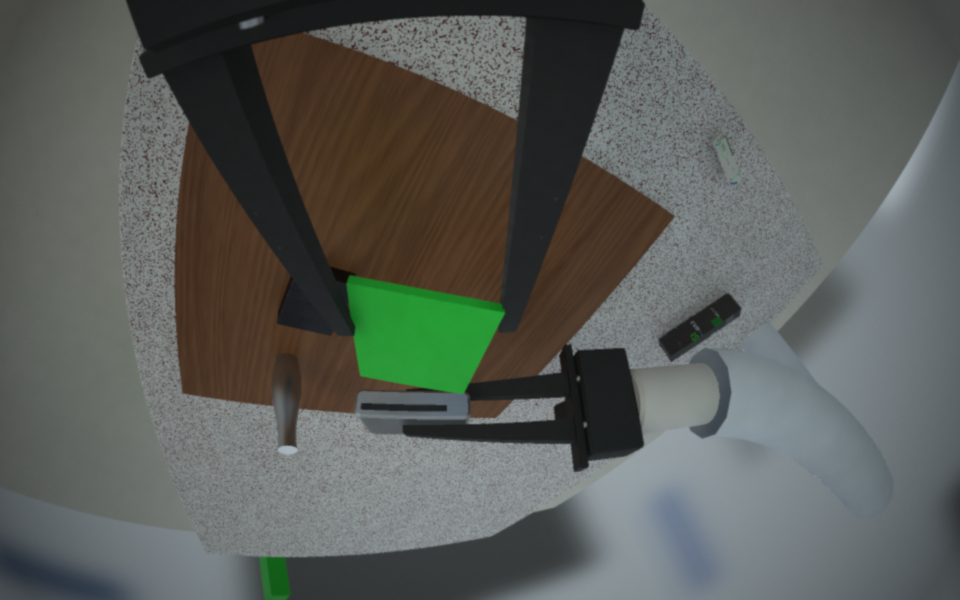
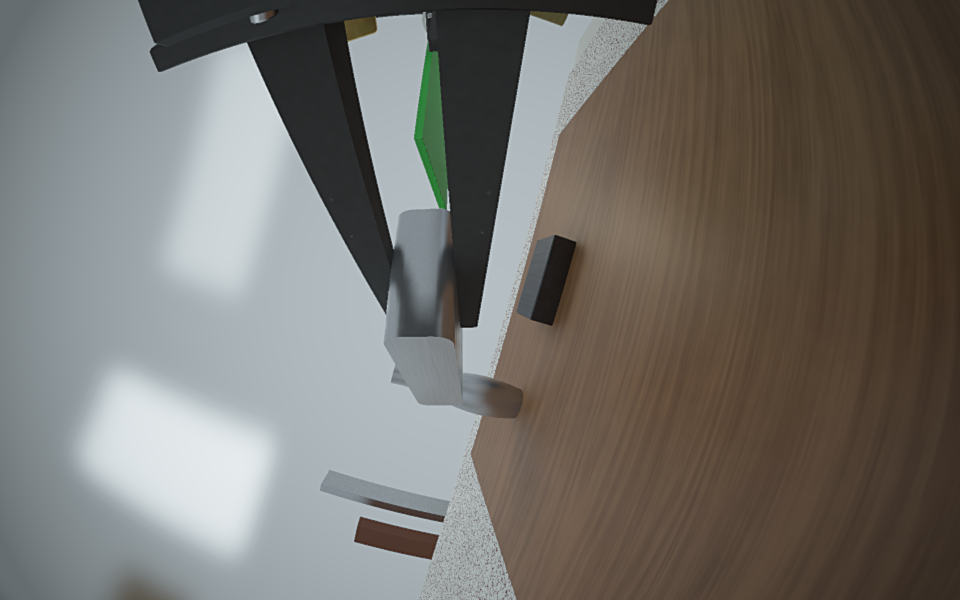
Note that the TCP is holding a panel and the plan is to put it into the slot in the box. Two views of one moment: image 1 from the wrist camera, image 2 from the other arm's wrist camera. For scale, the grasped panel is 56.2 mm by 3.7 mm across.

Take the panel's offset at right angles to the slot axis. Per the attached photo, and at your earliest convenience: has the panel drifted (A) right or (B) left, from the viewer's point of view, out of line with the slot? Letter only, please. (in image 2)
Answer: B
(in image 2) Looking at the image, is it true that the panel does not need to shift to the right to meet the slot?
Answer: No
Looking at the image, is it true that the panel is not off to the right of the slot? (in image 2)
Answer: Yes
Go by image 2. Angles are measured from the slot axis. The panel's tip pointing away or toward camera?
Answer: away
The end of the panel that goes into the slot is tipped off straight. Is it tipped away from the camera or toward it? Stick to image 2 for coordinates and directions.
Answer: away
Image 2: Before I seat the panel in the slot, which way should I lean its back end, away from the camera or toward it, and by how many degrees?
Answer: Away from the camera, by 7 degrees.
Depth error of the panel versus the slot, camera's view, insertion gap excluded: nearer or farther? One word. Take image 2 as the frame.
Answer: nearer
